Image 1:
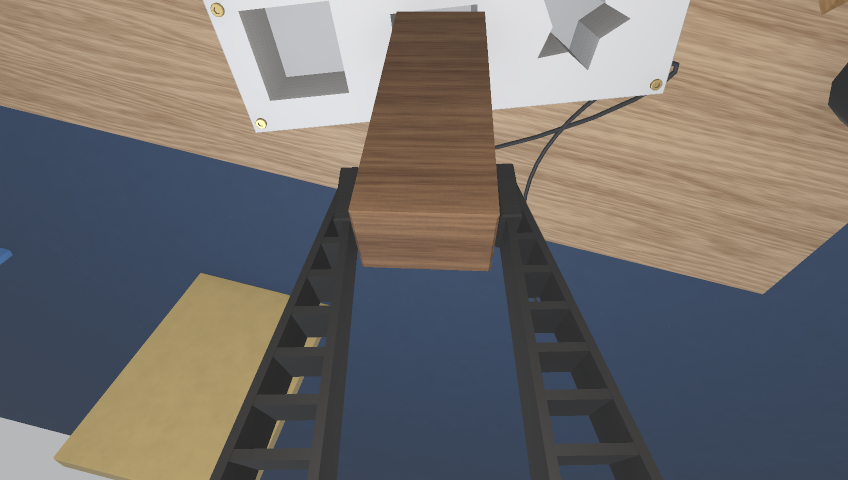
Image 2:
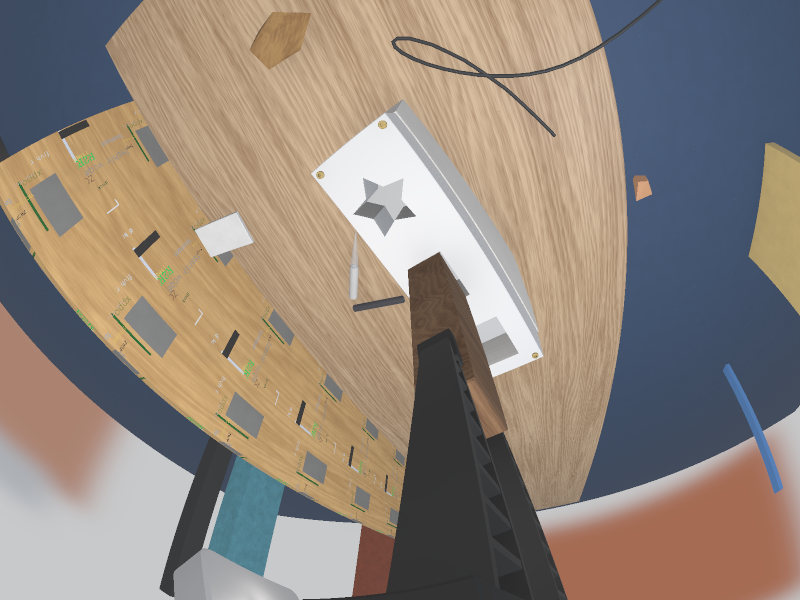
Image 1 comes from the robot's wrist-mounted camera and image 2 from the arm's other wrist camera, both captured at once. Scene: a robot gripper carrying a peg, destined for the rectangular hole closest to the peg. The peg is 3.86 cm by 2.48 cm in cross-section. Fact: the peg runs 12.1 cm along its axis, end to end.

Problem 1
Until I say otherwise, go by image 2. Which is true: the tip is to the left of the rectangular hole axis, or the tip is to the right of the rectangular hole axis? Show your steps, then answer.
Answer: Tip at x=437, y=282, rectangular hole at x=440, y=281
Gap along the axis ≈ 3.5 mm
Pushed straight in, it lands at x=437, y=279
Its miss has a component of 2.9 px left
Scale that way ≈ 1.41 px/mm
Offset = 2.9 / 1.41 = 2.1 mm
So: left

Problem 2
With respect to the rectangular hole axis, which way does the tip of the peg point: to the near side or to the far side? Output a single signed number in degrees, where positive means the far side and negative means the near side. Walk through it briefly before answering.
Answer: Tip at x=437, y=282
50 mm back along its center line: x=446, y=322
If it were straight, that would be at x=429, y=323
The difference has a component of 3.3 px to the near side
At about 1.43 px/mm, that's 3.3 / 1.43 = 2.3 mm
Its rear end leans asin(2.3 / 50) = 3° that way, so its tip points to the far side
So: 3

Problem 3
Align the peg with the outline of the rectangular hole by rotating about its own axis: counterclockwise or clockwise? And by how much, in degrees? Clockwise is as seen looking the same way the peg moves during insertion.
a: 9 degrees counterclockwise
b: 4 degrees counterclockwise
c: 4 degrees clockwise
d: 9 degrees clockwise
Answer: b

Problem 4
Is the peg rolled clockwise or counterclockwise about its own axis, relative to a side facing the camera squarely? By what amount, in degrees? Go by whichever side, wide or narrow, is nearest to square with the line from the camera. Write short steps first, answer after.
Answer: Across its tip, its midline runs from x=422, y=289 to x=451, y=274
Square to the camera, that would run from x=420, y=285 to x=453, y=278
So it's rolled about 17° counterclockwise
So: 17 degrees counterclockwise
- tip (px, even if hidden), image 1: x=440, y=39
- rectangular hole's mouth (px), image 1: x=435, y=39
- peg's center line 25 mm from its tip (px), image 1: x=438, y=67
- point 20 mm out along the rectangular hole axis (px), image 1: x=437, y=53
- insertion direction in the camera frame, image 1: [-0.01, -0.66, 0.75]
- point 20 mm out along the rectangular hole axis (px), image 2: x=437, y=295
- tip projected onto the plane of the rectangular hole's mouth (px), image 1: x=440, y=37

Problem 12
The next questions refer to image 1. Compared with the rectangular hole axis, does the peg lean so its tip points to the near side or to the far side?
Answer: near side

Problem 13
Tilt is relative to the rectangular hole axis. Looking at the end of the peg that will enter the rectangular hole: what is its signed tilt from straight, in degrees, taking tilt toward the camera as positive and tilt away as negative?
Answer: 9°
